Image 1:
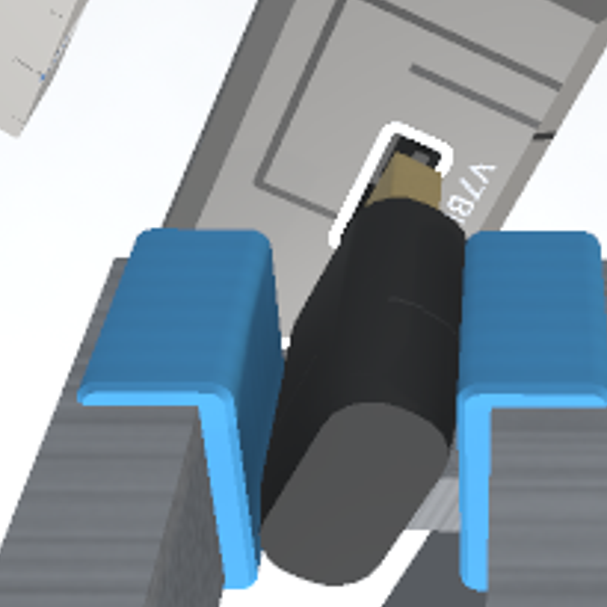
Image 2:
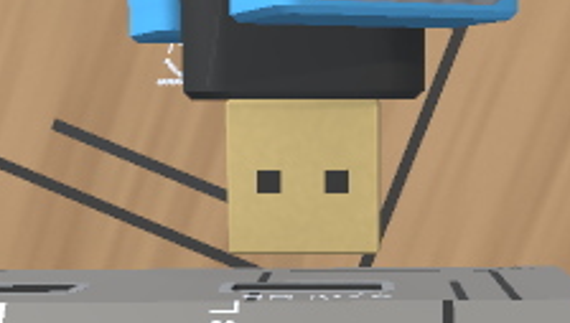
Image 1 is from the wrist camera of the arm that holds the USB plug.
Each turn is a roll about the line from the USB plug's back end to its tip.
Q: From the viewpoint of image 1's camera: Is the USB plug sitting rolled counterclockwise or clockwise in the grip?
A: clockwise
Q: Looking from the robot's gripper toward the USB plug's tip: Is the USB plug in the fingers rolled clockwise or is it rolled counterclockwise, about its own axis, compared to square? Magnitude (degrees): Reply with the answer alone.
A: 29° clockwise
